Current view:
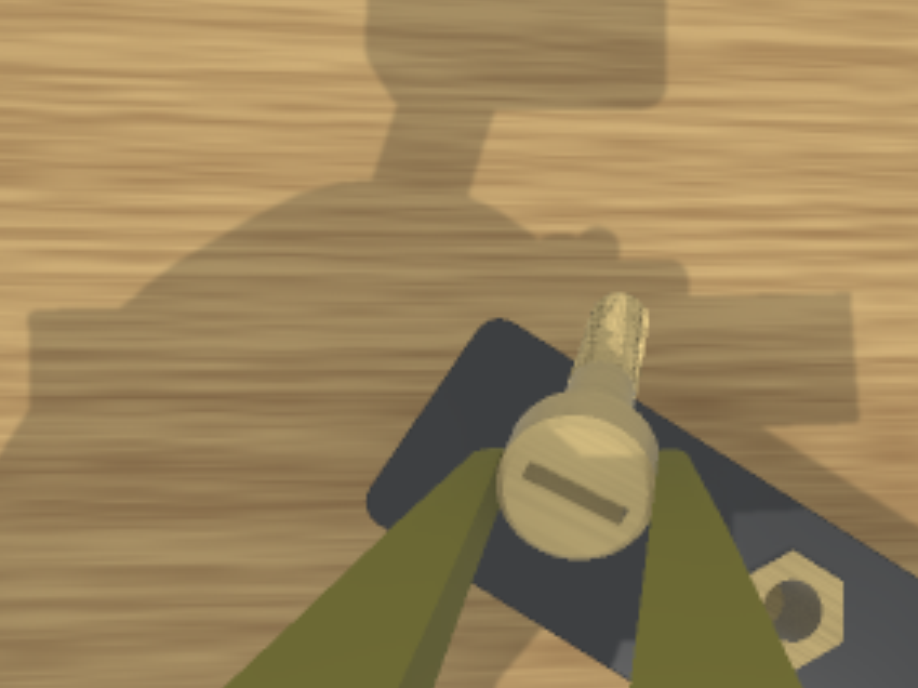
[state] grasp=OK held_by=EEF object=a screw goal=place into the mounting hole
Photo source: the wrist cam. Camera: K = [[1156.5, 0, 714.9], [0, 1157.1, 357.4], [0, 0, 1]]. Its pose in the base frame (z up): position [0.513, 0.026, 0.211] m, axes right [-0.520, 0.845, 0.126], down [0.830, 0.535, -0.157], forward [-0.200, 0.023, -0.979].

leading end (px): [619, 319]
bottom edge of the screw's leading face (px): [620, 346]
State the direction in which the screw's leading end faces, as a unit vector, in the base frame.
[-0.48, -0.16, -0.86]
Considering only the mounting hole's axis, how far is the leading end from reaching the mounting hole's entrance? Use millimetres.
Hard to tell when looking along the axis: probably 10 to 29 mm. A look from the side would settle it.
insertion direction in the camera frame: [-0.13, 0.16, 0.98]
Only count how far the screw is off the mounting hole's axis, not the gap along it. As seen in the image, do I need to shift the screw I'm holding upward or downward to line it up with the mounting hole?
downward
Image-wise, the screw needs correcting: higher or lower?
Lower
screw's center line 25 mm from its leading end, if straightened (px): [629, 277]
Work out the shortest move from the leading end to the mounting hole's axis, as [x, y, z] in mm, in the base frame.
[19.9, 43.0, 0.0]
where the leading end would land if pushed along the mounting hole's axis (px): [615, 338]
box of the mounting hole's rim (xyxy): [762, 580, 822, 641]
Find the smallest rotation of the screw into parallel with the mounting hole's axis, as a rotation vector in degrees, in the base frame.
[10, -29, 0]
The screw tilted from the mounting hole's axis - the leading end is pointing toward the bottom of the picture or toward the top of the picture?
up
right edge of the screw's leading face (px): [648, 321]
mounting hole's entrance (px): [792, 610]
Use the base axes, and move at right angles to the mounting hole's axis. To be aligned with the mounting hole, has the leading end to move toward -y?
no
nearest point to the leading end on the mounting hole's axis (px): [814, 617]
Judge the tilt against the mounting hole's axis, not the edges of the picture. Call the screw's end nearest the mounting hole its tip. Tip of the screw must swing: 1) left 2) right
1
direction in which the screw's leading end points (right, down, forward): [0.00, -0.35, 0.94]
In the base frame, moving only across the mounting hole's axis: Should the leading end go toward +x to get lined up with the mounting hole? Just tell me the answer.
yes
